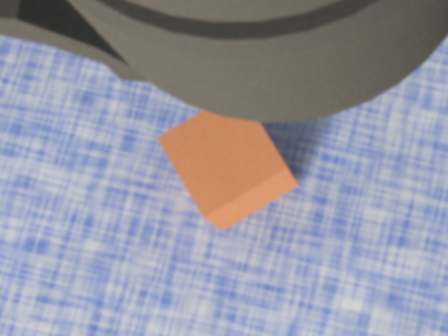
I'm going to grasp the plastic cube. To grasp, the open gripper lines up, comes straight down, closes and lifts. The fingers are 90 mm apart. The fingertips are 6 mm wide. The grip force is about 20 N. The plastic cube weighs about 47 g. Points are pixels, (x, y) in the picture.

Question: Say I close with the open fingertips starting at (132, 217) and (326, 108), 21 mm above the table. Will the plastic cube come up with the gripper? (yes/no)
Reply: yes
